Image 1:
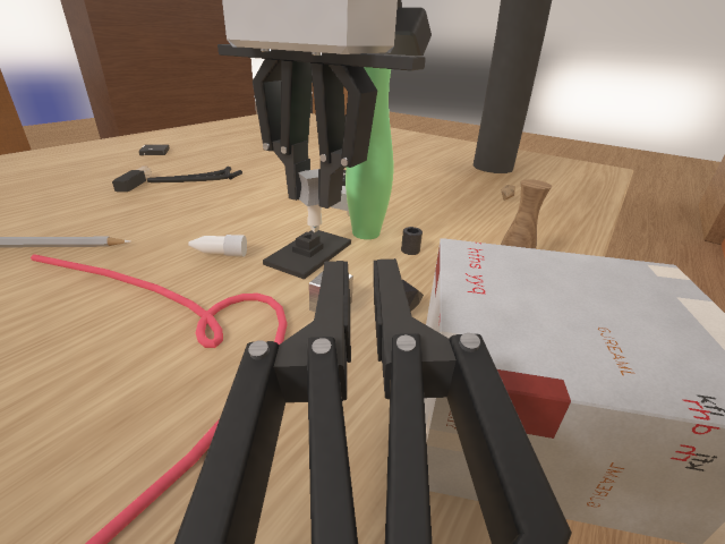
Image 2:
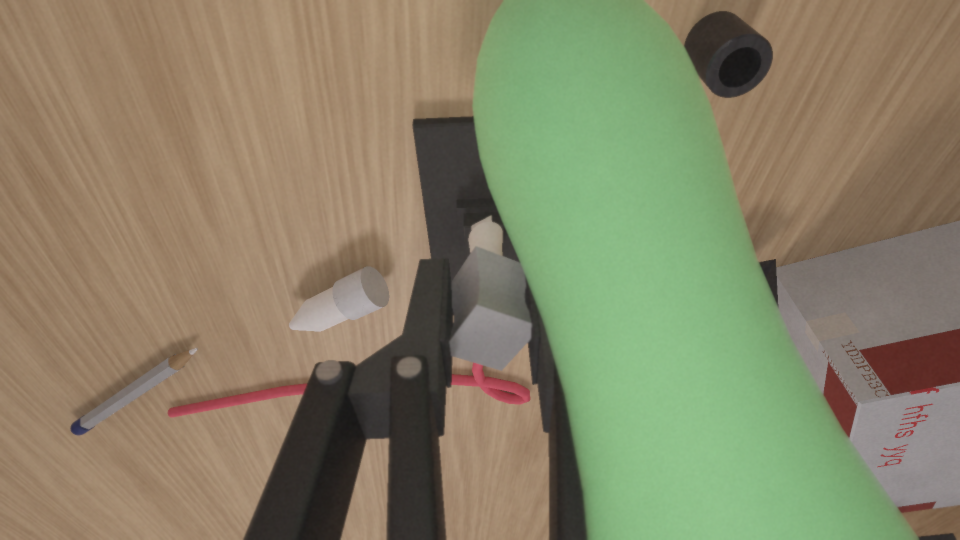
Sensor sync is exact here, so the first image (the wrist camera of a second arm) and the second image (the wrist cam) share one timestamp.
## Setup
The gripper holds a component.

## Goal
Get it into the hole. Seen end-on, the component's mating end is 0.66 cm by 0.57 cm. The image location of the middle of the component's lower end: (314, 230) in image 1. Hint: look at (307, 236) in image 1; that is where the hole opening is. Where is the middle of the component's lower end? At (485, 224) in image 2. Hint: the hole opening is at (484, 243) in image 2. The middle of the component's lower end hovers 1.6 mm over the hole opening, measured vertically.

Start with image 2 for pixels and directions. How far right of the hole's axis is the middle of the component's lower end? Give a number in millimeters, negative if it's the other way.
0.4
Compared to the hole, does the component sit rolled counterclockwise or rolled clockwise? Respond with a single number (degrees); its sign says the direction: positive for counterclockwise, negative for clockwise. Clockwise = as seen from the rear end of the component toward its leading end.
-30
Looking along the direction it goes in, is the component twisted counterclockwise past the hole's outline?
No.
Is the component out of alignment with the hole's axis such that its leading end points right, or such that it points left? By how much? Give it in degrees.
0°
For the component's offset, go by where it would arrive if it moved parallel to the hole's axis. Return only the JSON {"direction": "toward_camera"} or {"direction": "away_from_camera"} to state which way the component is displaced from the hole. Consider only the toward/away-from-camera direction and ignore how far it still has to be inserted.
{"direction": "toward_camera"}
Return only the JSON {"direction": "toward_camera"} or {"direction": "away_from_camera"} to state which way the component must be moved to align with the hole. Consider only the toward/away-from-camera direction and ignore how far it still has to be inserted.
{"direction": "away_from_camera"}
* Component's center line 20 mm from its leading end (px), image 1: (314, 204)
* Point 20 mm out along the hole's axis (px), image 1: (307, 210)
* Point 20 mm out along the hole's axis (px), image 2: (485, 291)
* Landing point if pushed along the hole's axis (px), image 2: (484, 221)
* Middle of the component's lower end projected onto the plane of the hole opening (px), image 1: (315, 232)
